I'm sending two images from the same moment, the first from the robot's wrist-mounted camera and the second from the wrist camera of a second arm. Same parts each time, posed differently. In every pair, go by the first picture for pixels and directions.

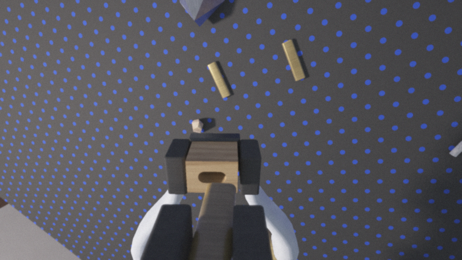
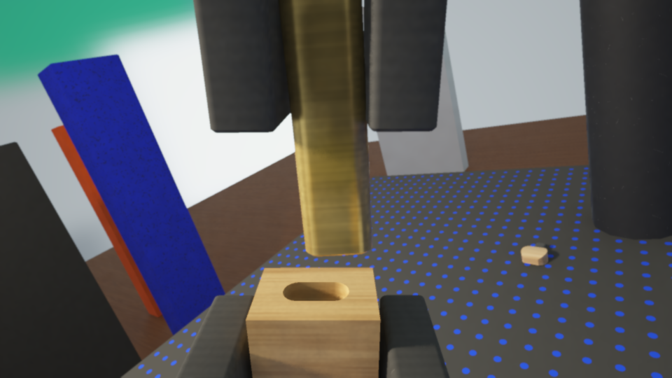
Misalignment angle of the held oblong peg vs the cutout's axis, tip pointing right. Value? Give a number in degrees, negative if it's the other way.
3
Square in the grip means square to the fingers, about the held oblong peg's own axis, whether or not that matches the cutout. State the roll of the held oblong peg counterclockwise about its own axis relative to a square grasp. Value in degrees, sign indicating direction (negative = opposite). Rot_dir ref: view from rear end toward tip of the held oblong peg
0
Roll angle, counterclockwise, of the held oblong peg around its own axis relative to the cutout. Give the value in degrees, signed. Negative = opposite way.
0
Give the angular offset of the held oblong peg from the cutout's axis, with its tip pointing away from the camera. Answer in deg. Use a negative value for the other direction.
1

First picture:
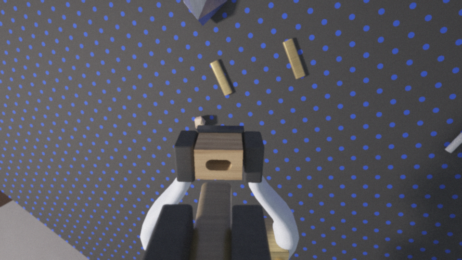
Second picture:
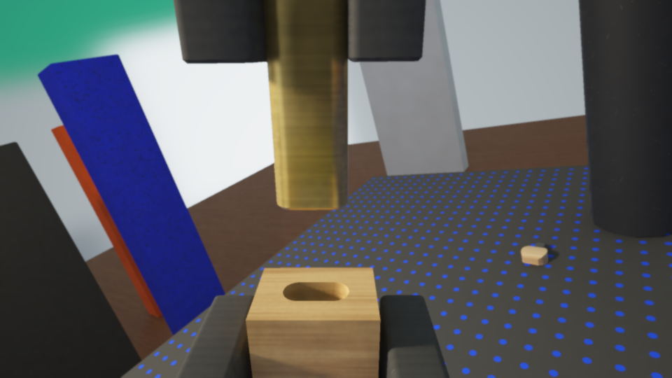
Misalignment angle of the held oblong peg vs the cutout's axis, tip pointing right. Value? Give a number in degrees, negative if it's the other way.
0
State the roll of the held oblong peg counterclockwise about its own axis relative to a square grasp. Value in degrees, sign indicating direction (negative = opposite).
0
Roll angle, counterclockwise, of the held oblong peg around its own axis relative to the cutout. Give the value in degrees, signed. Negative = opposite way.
0
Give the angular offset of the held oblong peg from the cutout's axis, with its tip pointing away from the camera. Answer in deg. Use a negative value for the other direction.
0

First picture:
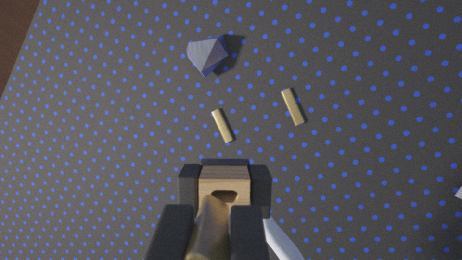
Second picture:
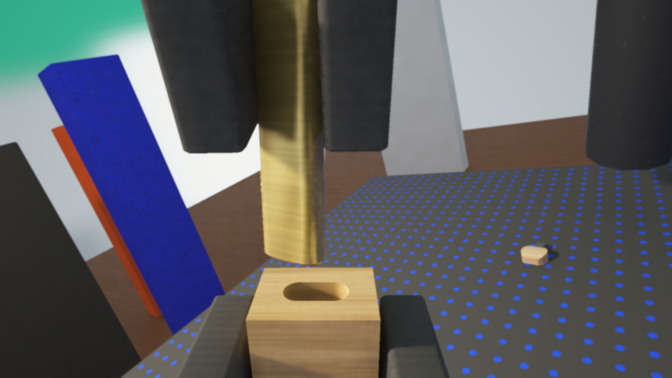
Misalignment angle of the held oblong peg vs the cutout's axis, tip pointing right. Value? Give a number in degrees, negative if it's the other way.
0
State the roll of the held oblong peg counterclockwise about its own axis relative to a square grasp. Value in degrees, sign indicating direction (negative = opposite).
-29
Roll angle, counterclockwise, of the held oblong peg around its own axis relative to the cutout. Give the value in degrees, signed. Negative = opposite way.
-29
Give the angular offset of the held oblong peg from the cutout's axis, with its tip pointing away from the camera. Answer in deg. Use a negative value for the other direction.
6

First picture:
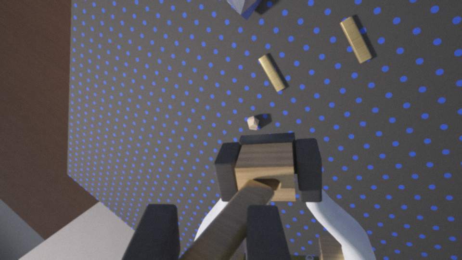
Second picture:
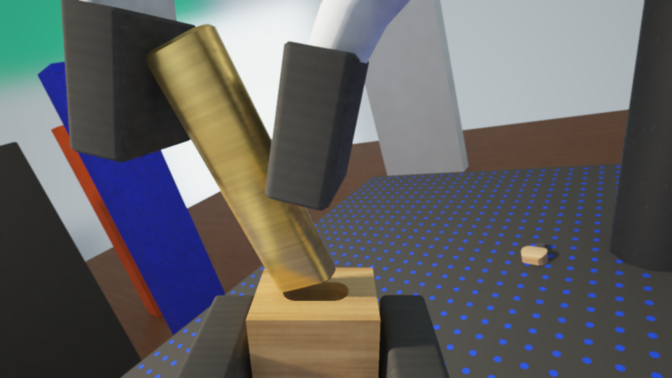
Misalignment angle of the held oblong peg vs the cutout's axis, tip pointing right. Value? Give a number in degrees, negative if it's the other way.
22
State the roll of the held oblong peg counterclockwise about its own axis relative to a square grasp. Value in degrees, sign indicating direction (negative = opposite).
2
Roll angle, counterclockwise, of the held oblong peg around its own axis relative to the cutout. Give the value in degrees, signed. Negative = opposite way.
-9
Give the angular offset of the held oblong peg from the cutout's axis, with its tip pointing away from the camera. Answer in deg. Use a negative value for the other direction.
-6

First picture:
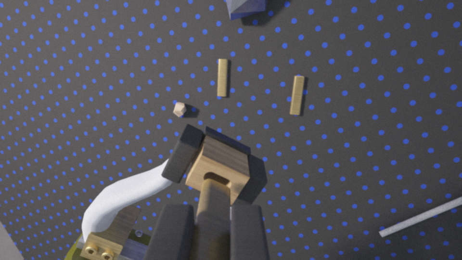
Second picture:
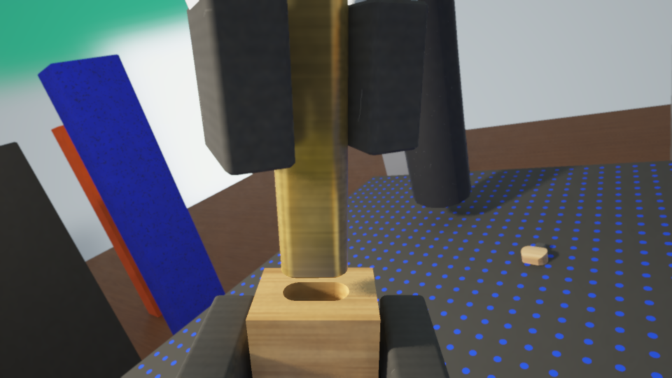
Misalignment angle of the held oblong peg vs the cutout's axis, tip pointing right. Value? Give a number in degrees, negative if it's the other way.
0
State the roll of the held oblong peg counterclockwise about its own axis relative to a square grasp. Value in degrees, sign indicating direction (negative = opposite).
-28
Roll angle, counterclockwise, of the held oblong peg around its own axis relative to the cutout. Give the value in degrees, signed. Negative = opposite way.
0
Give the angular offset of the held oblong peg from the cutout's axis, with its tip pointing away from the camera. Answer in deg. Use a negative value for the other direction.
0

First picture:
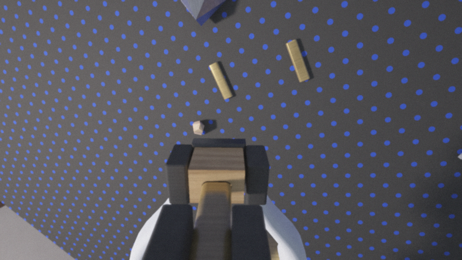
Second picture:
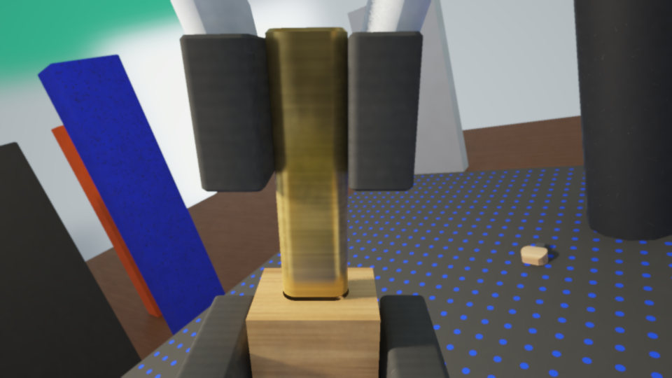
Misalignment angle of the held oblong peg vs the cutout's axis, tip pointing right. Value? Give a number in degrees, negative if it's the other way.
0
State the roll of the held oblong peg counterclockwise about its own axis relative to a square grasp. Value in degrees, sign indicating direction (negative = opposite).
0
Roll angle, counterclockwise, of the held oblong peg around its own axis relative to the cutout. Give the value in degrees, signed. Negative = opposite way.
0
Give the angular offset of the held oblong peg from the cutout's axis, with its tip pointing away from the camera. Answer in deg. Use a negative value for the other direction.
0
